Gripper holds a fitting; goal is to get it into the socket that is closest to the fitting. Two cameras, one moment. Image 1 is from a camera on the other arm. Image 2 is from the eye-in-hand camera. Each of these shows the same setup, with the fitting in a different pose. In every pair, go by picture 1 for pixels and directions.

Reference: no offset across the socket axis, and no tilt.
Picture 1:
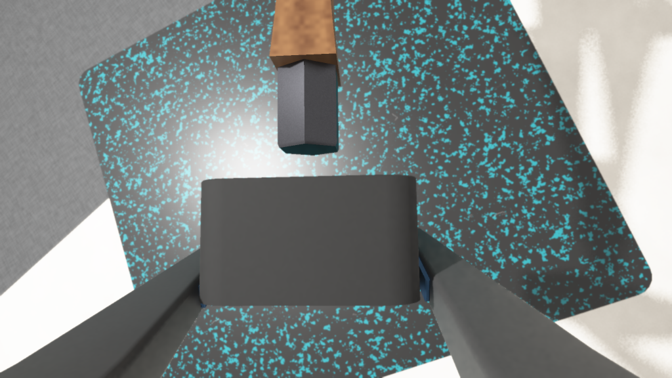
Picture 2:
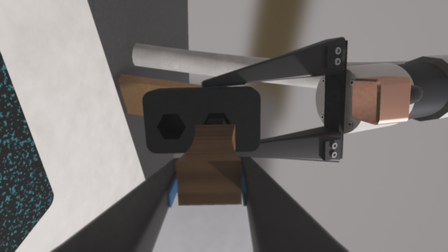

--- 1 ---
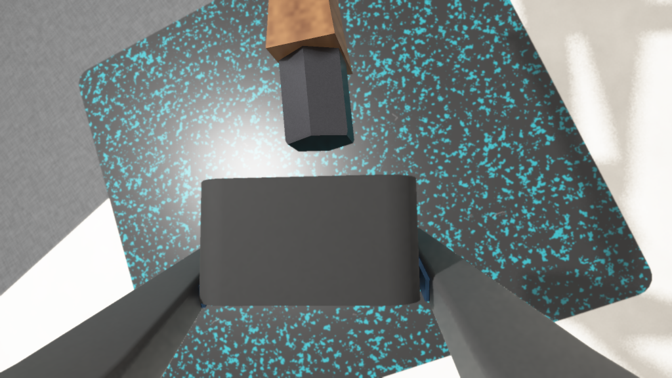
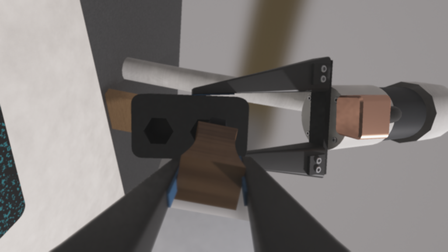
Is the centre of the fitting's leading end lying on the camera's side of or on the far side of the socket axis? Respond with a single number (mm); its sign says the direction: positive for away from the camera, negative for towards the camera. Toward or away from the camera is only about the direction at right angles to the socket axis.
-8.3

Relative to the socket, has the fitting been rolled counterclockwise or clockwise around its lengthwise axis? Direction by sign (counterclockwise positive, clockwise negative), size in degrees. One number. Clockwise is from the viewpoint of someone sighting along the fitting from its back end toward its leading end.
-9

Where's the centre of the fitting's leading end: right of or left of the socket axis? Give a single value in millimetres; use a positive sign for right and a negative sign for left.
3.0
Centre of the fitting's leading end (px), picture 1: (321, 143)
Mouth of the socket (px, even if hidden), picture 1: (309, 190)

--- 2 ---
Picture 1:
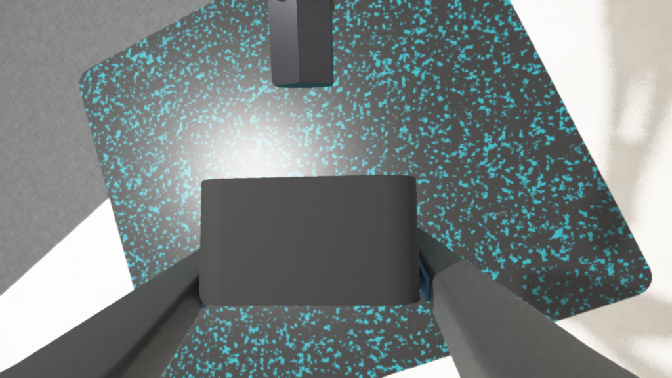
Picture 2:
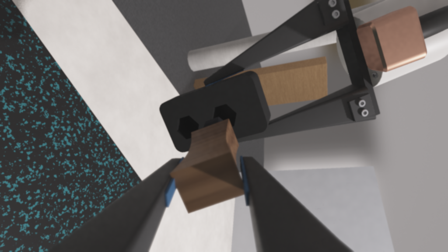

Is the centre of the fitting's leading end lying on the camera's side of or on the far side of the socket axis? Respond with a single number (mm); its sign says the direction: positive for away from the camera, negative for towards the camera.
-2.2

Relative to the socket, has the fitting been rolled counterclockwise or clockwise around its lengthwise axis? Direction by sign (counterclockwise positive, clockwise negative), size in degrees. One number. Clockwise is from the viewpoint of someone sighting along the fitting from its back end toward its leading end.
1

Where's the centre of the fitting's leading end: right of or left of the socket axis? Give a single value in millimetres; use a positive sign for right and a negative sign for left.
-1.3
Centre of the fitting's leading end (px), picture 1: (304, 85)
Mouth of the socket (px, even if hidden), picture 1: (309, 190)

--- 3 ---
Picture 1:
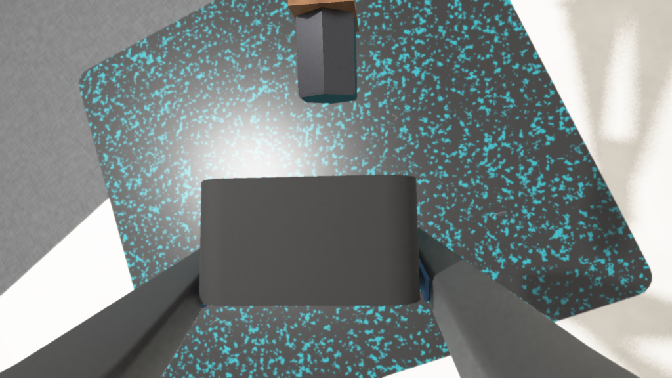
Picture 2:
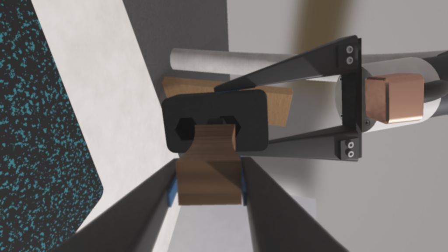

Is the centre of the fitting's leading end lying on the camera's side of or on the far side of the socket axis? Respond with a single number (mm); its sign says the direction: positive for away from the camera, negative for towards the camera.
2.3

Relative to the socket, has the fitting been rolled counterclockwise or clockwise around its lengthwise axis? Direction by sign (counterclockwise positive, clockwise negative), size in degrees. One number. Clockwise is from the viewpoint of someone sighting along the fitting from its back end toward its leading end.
-3

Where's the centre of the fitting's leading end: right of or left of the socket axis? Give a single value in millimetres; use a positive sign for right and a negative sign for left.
5.5
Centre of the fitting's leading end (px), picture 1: (328, 99)
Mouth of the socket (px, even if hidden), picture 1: (309, 190)
